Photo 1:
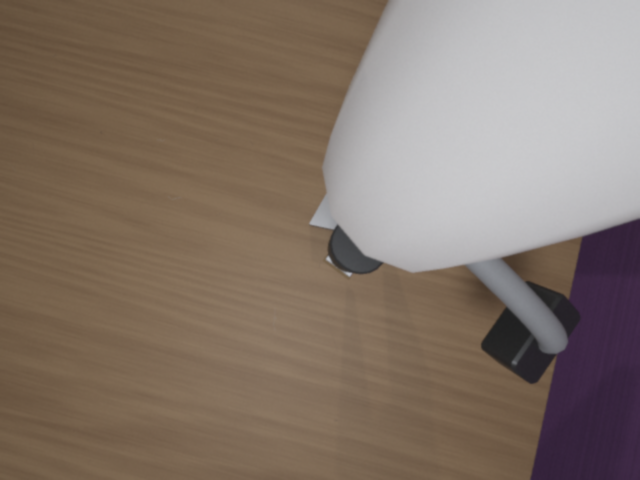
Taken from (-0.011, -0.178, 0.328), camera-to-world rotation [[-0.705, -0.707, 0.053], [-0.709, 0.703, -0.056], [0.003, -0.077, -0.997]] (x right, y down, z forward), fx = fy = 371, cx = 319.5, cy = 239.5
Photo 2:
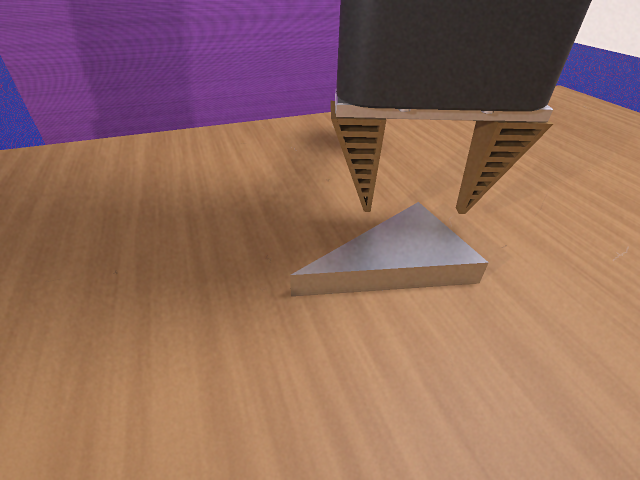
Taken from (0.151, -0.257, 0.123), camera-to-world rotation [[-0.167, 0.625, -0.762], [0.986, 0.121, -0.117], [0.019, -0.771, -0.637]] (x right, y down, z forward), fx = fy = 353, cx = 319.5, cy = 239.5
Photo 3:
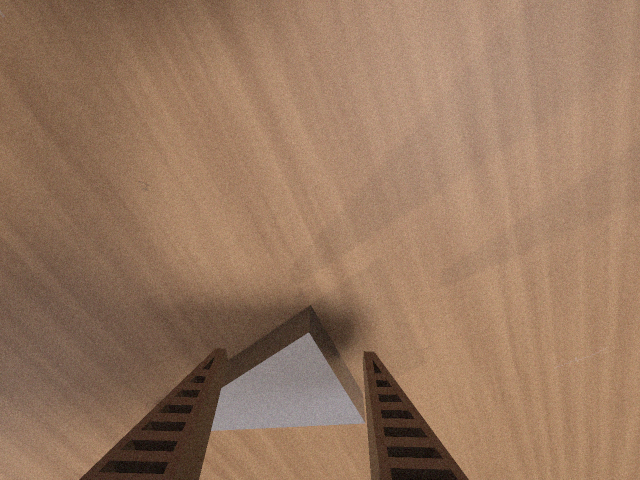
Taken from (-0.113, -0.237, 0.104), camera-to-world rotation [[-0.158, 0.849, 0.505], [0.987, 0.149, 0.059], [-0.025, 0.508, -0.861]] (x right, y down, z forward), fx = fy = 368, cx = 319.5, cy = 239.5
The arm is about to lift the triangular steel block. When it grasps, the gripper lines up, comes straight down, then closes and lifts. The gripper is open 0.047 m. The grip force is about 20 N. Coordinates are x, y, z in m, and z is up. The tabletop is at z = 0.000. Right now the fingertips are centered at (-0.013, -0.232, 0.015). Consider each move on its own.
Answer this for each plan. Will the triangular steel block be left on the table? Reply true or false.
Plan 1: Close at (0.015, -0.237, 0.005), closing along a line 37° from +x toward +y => false
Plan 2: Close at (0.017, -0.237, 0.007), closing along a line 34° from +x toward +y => false
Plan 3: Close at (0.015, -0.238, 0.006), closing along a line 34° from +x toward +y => false
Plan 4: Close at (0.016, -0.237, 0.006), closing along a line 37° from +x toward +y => false
